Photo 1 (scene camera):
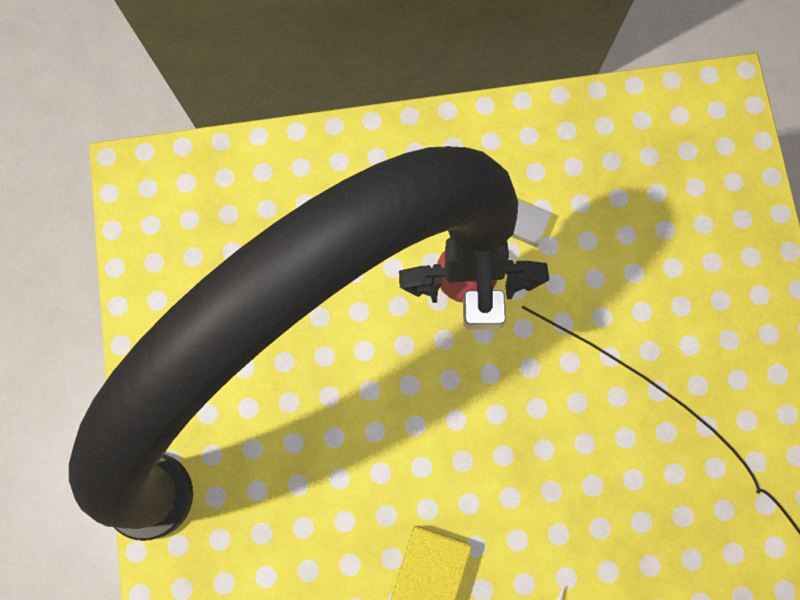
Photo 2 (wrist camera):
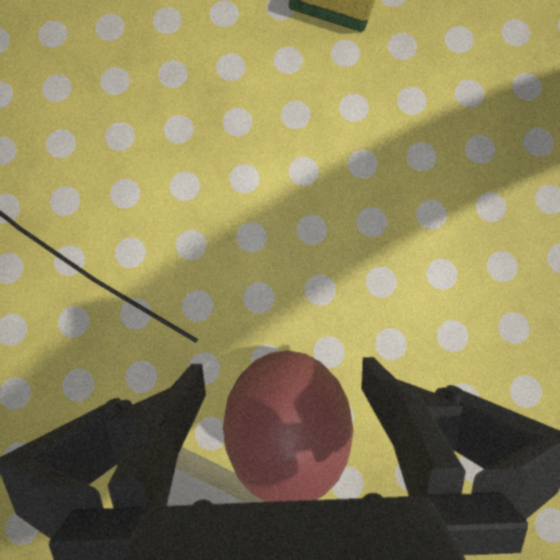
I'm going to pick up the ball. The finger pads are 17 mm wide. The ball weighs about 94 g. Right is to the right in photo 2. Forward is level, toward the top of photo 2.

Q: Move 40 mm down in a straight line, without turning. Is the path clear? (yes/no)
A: no
